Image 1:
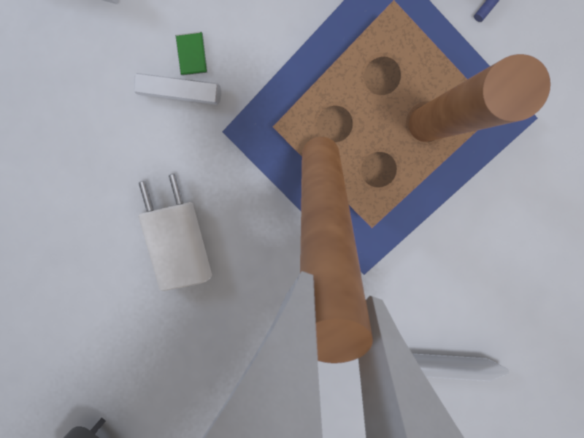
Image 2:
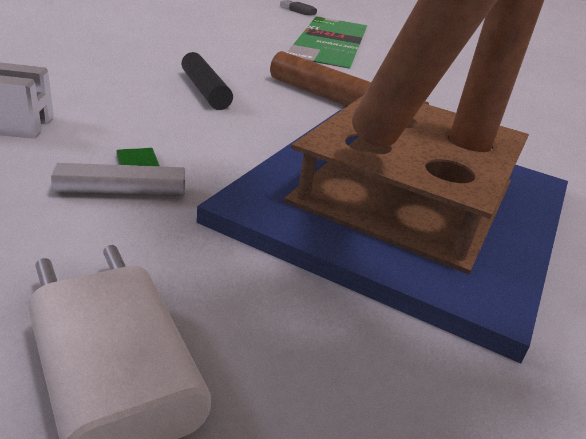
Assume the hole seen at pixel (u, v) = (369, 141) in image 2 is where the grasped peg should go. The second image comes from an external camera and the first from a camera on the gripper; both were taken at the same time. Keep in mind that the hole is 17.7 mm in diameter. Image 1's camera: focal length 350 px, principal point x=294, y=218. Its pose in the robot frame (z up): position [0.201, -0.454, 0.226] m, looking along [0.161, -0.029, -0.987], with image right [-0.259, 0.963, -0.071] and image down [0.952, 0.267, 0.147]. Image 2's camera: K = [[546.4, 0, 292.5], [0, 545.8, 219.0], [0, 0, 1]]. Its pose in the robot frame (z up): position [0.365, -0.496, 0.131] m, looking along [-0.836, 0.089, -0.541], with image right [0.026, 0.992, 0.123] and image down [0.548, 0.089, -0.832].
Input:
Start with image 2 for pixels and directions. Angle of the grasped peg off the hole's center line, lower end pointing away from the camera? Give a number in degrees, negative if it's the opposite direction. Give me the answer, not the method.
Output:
24
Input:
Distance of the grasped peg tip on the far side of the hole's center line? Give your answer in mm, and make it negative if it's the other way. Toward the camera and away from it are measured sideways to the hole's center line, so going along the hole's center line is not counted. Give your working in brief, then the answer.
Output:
Lower end at x=375, y=126, hole at x=369, y=141
Gap along the axis ≈ 13.1 mm
Pushed straight in, it lands at x=368, y=160
Its miss has a component of 19.1 px closer to the camera
Scale that way ≈ 1.16 px/mm
Offset = 19.1 / 1.16 = 16.5 mm
=> -16.5
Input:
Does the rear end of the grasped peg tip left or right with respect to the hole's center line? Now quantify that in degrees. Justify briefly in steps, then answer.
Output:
Lower end at x=375, y=126
30 mm back along its center line: x=417, y=60
If it were straight, that would be at x=395, y=35
The difference has a component of 25.8 px right
At about 3.4 px/mm, that's 25.8 / 3.4 = 7.6 mm
Its rear end leans asin(7.6 / 30) = 15° that way, so its lower end points left
=> right, 15°
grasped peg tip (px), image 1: x=320, y=154
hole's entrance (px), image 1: x=334, y=123
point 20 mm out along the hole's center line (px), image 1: x=336, y=118
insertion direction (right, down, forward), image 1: [0.07, -0.15, 0.99]
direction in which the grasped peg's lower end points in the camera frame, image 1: [0.03, -0.59, 0.81]
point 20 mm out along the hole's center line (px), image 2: x=380, y=90
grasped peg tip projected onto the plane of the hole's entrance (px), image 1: x=320, y=155
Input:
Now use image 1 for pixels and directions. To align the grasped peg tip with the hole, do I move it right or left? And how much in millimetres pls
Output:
right, 6.9 mm
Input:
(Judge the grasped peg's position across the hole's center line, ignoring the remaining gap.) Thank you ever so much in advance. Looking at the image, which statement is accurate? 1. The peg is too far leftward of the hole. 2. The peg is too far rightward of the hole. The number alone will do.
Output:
1
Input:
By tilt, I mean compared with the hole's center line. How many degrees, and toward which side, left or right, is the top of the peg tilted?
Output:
2 degrees, right
